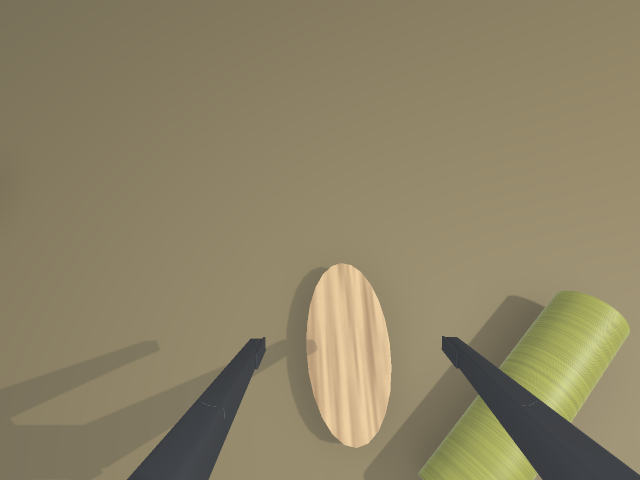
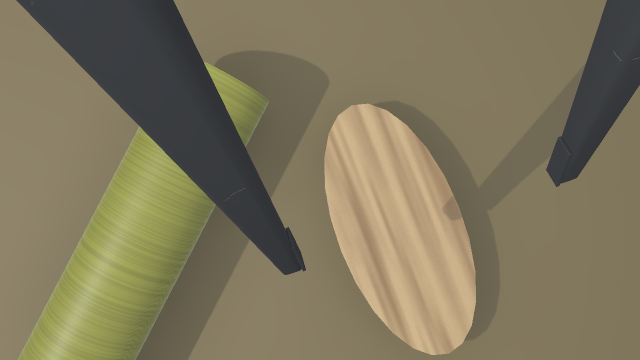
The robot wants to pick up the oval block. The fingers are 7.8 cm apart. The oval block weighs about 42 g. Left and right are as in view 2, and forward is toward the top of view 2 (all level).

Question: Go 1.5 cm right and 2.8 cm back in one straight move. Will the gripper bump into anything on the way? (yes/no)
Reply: no
